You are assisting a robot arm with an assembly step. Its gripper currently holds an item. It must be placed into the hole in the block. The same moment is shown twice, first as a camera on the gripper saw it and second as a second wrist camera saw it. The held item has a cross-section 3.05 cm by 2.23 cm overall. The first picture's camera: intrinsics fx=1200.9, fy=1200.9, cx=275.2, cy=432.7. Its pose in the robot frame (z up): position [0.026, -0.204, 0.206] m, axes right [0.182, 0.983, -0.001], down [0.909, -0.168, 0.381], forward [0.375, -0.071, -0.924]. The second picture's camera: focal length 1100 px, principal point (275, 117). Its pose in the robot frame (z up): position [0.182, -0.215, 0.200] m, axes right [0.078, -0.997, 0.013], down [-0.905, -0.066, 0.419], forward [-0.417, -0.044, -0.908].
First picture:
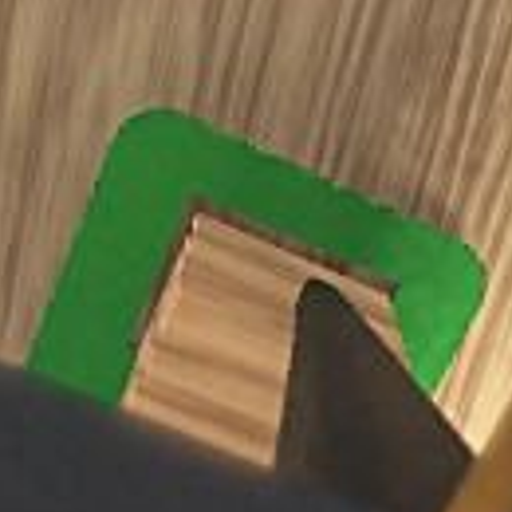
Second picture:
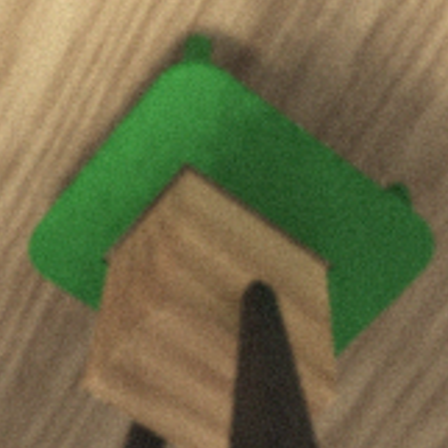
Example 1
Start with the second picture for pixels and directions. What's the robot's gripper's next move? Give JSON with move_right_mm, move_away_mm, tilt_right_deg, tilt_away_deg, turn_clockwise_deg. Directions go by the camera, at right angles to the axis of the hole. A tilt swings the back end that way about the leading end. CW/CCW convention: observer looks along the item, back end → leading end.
{"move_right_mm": -0.1, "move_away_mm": 0.8, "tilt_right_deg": 0, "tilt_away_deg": 0, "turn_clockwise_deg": 0}

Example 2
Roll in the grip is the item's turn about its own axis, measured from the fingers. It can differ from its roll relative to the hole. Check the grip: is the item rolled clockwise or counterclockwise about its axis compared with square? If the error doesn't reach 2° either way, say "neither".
neither

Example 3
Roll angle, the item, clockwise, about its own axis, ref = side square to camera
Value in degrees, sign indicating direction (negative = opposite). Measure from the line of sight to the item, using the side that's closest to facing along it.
35
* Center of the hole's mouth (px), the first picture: (262, 314)
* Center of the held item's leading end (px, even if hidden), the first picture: (263, 320)
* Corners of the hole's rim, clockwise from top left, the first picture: (192, 192), (400, 284), (328, 428), (127, 344)
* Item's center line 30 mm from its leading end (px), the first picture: (261, 390)
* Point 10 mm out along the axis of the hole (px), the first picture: (262, 335)
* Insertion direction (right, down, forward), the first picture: [0.00, -0.38, 0.92]
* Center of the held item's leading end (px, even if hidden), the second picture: (218, 260)
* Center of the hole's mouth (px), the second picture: (218, 263)
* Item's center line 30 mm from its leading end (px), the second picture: (211, 366)
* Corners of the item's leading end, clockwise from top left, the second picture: (188, 174), (318, 264), (245, 339), (118, 255)
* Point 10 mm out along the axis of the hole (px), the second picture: (215, 295)
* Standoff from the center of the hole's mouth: 0.2 mm
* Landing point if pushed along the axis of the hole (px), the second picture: (218, 259)
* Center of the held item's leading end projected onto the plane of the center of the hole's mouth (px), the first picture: (263, 320)

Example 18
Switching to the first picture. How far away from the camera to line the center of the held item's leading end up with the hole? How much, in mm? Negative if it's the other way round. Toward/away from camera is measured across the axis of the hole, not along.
-0.8
